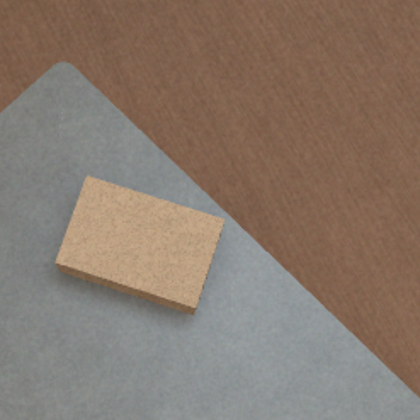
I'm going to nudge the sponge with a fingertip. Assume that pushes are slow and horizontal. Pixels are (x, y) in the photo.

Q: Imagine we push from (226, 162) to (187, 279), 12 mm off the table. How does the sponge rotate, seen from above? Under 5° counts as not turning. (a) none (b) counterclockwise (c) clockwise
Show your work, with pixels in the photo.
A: In the photo, it goes mostly down.
The center of mass is at (140, 245).
The push's line passes right of the center of mass.
Pushing down, right of the center of mass, turns it clockwise.
Answer: c
